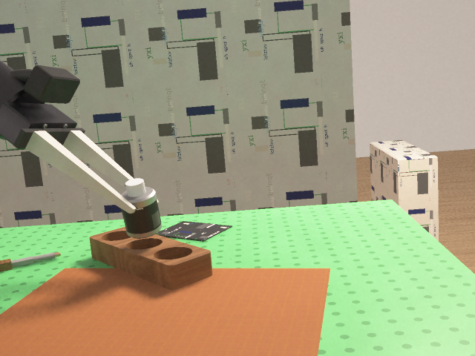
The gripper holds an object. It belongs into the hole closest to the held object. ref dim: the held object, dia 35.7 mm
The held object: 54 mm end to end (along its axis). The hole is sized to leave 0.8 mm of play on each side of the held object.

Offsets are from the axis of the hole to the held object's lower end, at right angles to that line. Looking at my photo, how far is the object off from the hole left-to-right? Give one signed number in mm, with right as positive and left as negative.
+2 mm

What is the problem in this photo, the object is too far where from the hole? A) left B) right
B

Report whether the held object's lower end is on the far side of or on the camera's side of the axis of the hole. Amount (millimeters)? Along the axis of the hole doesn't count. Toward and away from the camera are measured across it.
Unclear from this view: somewhere between 11 mm to the camera's side and 4 mm to the far side. I'd look again from closer, or from another side.

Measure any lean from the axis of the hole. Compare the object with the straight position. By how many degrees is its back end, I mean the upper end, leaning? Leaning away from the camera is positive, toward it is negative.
-10.6°

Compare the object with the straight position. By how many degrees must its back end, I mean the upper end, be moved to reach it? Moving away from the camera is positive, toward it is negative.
+10.6°

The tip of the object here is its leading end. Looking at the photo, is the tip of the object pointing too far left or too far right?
It's pointing too far right.

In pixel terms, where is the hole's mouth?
(144, 243)

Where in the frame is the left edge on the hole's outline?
(125, 246)

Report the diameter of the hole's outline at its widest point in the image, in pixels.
37

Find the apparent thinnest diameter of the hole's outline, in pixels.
10

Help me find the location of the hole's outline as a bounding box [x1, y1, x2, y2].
[125, 238, 162, 249]

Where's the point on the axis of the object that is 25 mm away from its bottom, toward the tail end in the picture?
(140, 208)

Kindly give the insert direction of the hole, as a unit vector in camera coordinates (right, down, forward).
[0.08, 0.98, 0.18]

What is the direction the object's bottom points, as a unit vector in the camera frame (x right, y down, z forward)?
[0.13, 0.92, 0.37]

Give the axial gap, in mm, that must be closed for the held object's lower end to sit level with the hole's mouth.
15 mm

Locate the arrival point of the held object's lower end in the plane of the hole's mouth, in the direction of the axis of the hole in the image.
(146, 245)

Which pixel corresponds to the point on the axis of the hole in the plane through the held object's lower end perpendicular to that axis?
(142, 229)
